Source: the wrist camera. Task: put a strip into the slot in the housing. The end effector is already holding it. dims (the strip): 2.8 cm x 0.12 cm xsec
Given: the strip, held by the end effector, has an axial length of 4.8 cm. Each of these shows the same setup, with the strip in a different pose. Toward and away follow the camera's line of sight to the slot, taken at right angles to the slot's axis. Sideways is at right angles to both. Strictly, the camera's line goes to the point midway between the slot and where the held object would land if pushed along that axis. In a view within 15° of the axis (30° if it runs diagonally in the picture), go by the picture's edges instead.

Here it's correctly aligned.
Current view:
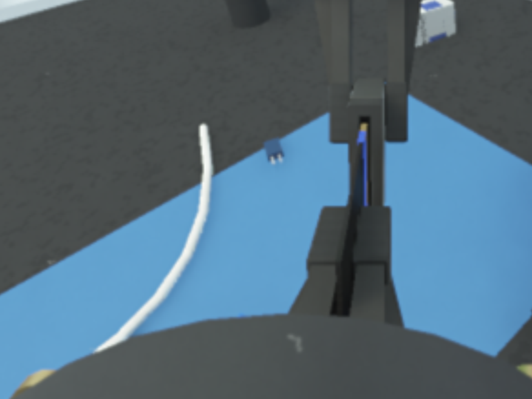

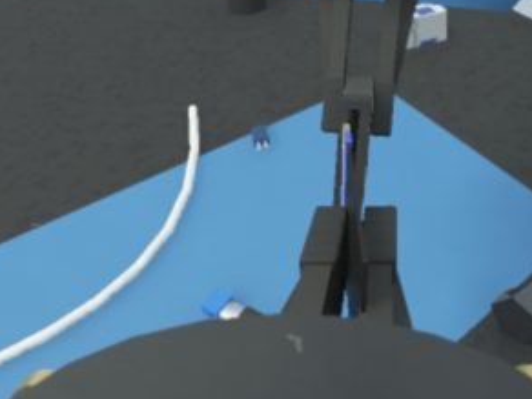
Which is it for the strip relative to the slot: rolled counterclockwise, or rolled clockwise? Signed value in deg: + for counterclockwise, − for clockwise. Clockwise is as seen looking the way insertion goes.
3
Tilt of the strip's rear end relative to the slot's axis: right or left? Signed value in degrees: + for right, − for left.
9
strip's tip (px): (344, 180)
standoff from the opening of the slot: 17 mm

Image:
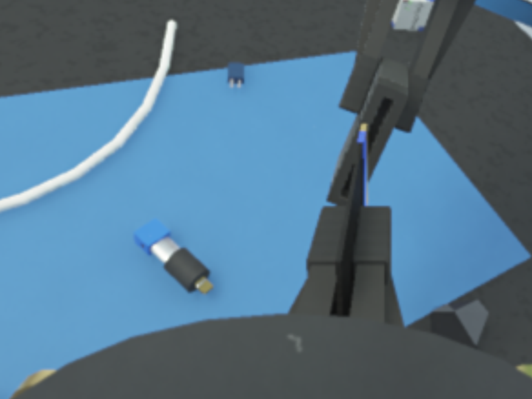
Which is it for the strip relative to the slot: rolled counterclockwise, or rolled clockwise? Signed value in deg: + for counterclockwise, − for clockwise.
23
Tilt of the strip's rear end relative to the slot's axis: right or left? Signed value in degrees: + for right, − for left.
0
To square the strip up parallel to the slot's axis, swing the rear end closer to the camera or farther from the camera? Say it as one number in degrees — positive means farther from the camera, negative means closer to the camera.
3
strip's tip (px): (364, 181)
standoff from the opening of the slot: 8 mm

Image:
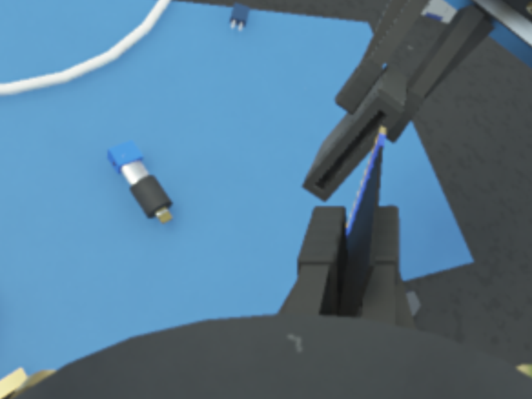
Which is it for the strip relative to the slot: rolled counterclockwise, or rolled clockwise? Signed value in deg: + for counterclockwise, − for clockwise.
20
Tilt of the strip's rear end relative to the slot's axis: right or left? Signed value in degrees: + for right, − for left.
3
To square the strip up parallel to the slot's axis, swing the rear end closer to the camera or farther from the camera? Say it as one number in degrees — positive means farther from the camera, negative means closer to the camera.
8
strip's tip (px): (364, 181)
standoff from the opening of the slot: 13 mm

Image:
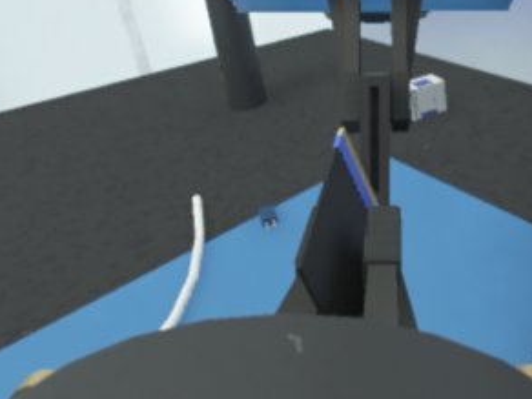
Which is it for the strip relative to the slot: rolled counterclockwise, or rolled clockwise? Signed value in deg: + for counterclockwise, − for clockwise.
22
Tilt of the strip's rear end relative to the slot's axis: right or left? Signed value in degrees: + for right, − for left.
-1
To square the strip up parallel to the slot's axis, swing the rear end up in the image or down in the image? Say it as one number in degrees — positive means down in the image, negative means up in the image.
-13
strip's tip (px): (365, 181)
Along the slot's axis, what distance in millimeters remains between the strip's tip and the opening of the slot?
Hard to tell from nearly end-on: probably 12 to 25 mm. A side view would help.

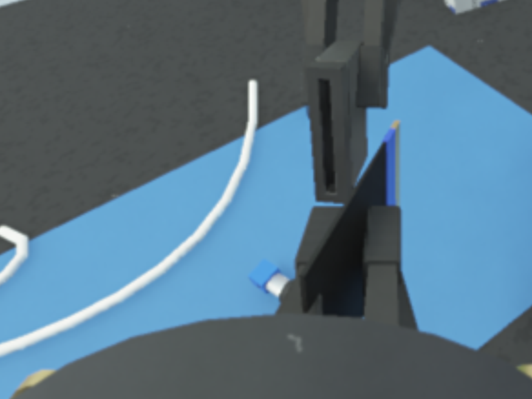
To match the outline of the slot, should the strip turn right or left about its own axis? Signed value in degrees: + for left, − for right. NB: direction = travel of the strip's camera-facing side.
0
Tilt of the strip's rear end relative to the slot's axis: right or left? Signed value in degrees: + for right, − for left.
-5
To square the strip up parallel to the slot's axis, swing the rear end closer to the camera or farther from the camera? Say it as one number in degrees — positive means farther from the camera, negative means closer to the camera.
-2
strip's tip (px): (397, 175)
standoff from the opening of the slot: 2 mm

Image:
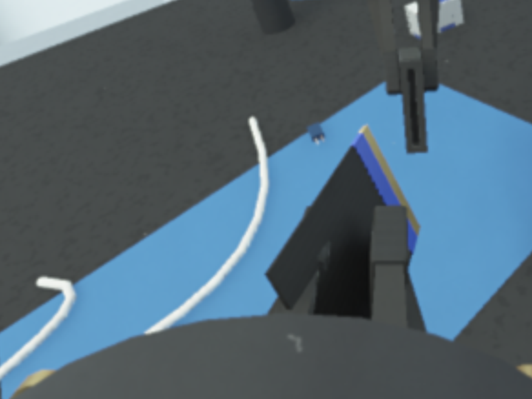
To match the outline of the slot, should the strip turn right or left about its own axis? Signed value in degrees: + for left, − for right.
-22
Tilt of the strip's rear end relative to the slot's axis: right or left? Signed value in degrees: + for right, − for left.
-12
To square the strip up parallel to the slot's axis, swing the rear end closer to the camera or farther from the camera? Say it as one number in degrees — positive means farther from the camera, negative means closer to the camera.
-2
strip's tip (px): (392, 177)
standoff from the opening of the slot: 61 mm

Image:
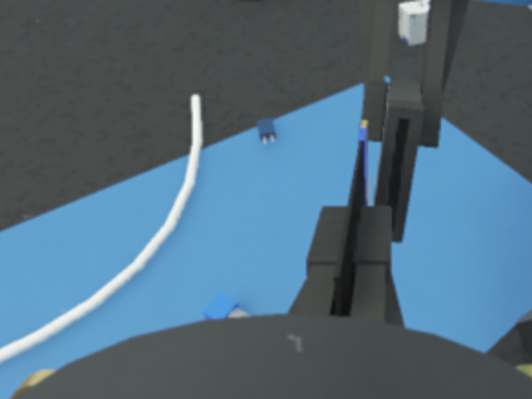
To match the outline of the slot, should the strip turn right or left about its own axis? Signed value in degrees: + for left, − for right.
-8
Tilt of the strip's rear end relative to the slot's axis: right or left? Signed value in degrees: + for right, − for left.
0
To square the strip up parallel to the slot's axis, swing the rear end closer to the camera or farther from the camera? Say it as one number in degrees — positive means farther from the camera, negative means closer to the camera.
-3
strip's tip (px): (365, 175)
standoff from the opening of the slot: 1 mm
